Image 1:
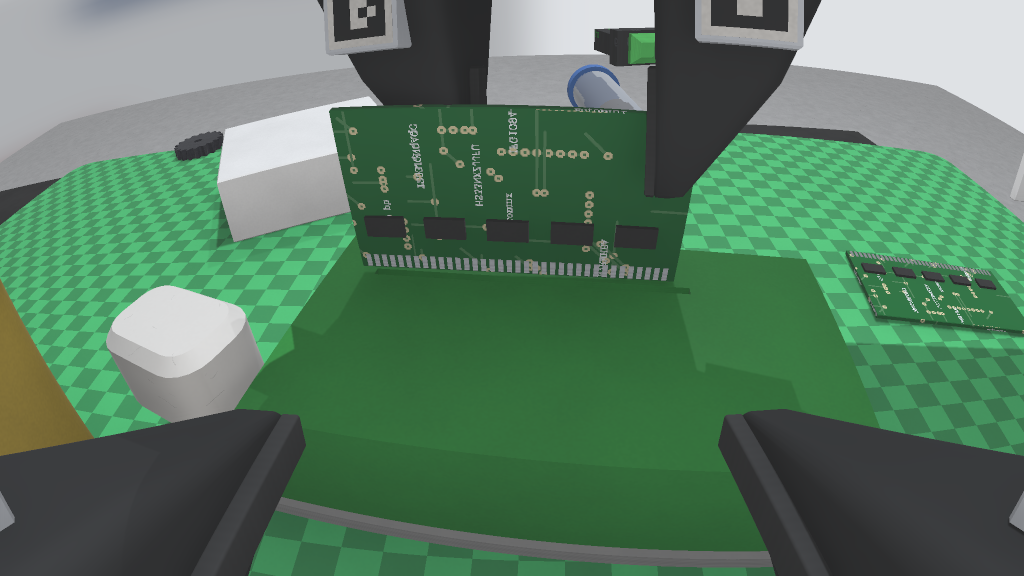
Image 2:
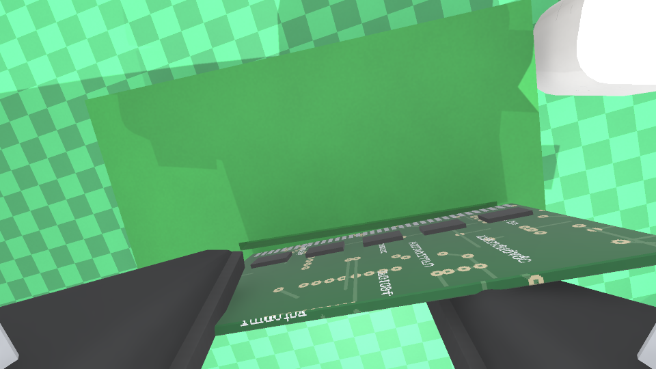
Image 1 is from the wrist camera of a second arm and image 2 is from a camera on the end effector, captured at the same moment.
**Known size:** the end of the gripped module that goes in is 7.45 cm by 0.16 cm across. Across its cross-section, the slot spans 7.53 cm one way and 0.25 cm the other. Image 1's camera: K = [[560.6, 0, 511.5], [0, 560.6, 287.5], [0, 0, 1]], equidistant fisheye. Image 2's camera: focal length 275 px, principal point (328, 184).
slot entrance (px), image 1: (528, 280)
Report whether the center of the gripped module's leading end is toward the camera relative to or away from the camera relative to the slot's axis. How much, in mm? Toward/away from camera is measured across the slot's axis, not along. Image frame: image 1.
away, 2.3 mm
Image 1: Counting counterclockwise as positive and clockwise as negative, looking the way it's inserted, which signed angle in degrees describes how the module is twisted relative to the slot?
2.6°
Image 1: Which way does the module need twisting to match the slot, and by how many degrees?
Clockwise, 2.6°
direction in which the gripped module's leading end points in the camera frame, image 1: [0.02, 0.74, 0.67]
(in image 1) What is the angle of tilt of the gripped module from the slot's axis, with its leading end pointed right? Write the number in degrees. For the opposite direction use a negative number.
-0.3
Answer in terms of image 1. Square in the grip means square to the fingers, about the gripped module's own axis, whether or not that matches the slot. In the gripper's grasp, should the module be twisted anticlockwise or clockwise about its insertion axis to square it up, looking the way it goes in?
Clockwise
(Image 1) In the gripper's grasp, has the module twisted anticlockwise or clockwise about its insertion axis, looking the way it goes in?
Anticlockwise
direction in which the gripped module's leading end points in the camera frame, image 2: [0.11, -0.05, 0.99]
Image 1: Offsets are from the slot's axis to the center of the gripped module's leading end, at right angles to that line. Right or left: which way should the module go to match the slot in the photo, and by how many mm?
Right, 2.9 mm
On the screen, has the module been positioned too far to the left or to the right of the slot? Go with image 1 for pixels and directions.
It has been positioned too far to the left.
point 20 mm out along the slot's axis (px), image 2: (367, 256)
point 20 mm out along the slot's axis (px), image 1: (526, 203)
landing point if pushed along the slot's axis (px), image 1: (515, 275)
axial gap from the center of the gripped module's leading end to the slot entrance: 1.1 mm
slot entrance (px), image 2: (362, 227)
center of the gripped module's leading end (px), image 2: (375, 232)
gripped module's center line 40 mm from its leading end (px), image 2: (391, 297)
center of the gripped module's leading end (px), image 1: (515, 271)
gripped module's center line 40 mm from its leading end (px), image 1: (510, 113)
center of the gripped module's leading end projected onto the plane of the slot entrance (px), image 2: (374, 231)
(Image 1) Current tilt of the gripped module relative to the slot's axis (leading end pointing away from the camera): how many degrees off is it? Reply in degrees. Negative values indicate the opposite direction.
6.9
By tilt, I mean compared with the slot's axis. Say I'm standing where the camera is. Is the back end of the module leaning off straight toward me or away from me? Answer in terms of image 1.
Toward
